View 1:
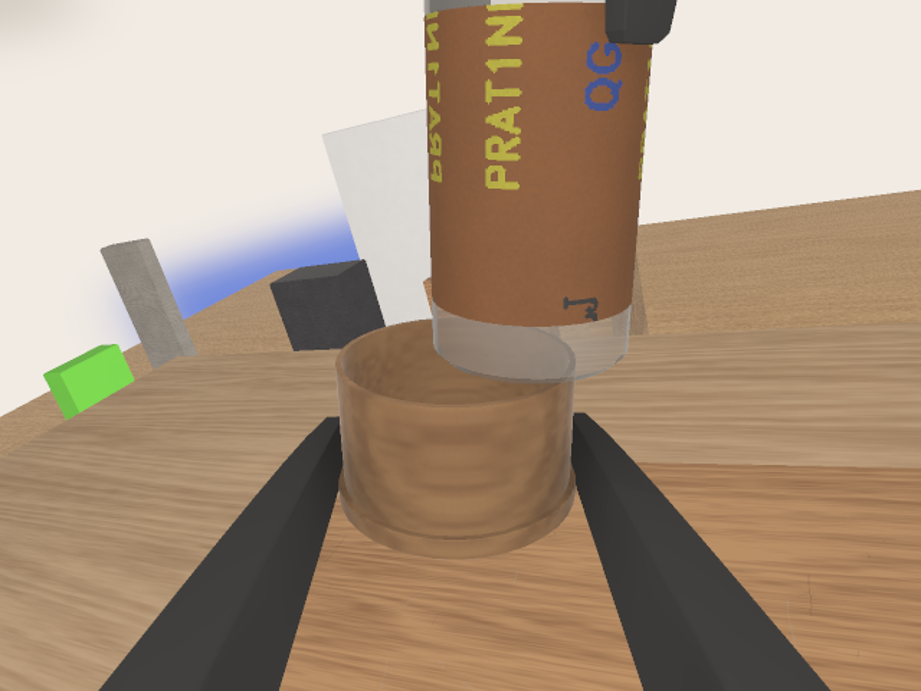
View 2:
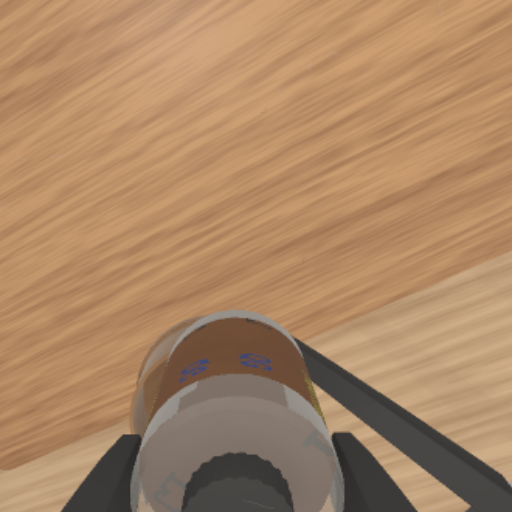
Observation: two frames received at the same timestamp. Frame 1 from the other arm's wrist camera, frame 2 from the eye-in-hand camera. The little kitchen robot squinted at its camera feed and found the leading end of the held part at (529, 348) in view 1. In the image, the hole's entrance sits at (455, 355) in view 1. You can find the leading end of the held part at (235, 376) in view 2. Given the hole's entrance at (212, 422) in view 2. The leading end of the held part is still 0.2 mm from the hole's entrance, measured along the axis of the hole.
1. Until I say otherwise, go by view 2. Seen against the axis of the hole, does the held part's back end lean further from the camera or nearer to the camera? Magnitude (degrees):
0°

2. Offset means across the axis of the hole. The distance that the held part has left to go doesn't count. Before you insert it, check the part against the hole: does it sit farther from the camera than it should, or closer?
Closer

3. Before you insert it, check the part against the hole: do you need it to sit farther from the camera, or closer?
Farther
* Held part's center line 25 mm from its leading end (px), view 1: (531, 245)

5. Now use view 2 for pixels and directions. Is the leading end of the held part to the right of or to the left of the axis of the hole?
Right

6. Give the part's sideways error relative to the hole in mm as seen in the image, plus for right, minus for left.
+7 mm
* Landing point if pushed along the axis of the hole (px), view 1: (529, 348)
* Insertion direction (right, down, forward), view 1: [0.01, 0.94, 0.35]
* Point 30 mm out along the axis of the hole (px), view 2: (209, 458)
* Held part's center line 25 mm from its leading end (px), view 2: (236, 401)
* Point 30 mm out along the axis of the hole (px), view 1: (453, 227)
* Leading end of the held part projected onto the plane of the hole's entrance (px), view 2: (235, 376)
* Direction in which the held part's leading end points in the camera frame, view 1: [0.01, 0.94, 0.35]
